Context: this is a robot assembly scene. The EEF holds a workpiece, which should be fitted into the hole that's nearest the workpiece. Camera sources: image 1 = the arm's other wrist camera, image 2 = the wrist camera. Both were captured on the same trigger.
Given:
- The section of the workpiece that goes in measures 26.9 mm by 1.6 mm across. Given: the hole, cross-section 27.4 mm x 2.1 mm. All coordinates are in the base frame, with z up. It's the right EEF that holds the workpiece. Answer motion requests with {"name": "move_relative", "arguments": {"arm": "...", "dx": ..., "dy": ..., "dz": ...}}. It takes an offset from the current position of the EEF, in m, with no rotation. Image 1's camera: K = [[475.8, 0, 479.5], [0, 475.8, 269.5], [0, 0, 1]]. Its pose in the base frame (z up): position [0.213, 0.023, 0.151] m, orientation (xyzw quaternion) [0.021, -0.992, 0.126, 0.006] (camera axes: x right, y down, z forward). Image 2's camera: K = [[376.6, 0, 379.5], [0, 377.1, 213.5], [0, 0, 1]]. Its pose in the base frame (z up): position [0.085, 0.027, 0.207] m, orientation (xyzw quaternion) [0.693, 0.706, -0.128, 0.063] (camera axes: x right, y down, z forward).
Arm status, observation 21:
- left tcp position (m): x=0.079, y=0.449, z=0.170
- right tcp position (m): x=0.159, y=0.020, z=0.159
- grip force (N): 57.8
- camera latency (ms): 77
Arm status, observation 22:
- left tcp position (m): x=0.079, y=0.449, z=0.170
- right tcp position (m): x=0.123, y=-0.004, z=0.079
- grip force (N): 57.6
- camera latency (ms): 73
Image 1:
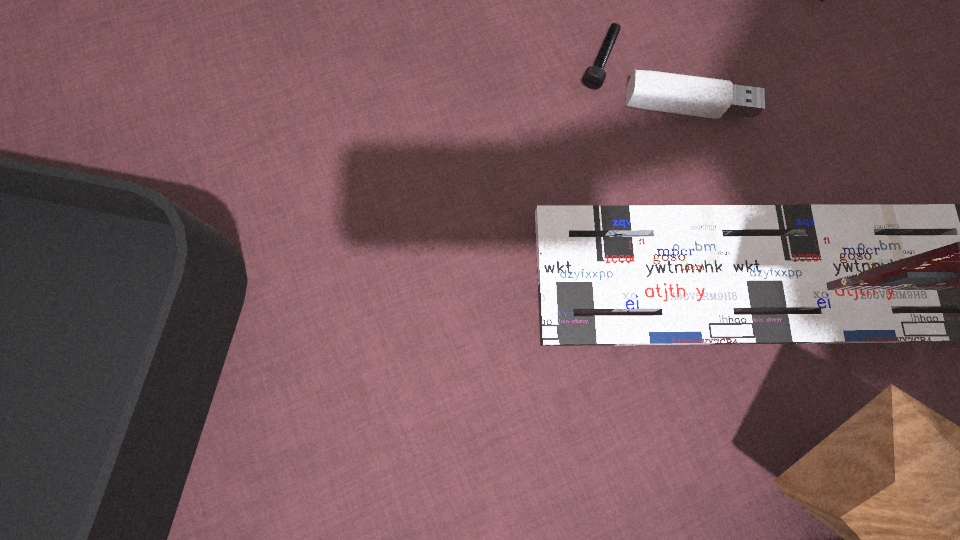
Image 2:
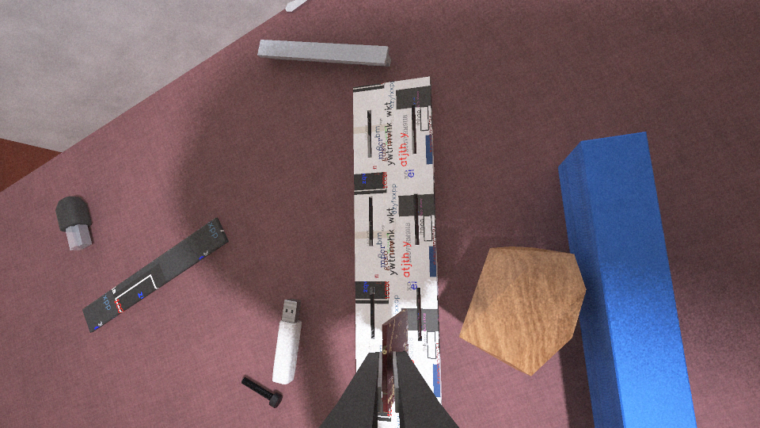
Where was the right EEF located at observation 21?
x=0.159, y=0.020, z=0.159
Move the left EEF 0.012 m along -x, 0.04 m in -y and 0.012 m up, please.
{"name": "move_relative", "arguments": {"arm": "left", "dx": -0.012, "dy": -0.040, "dz": 0.012}}
